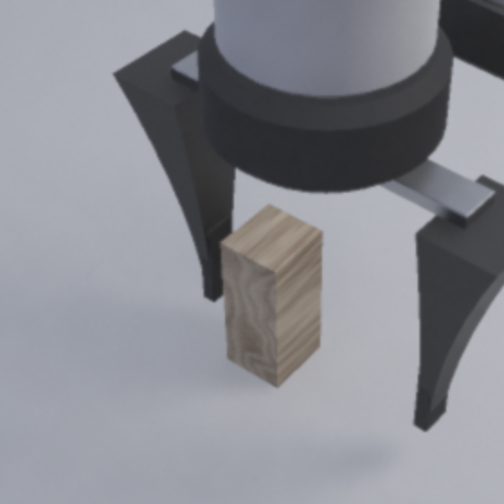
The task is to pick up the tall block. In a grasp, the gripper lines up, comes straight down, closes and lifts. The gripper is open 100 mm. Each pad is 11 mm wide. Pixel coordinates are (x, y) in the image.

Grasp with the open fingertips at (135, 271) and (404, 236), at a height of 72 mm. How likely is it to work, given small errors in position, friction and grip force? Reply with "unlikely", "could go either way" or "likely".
unlikely
